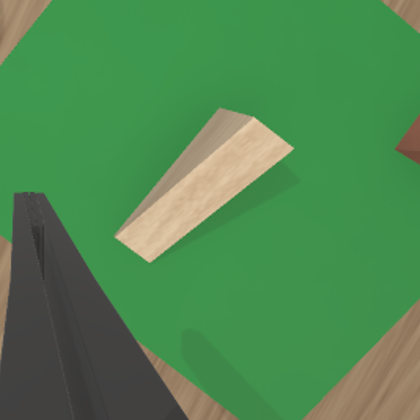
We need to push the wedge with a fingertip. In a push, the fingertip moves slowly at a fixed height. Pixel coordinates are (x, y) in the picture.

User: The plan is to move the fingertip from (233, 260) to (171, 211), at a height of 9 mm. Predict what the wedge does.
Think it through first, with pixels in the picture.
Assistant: In the picture, it goes mostly left.
The center of mass is at (208, 172). Projected to the push's height, it's at (204, 170).
The push's line passes below the center of mass.
Pushing left, below the center of mass, turns it clockwise.
Answer: It slides, and turns clockwise by about 20° (seen from above).
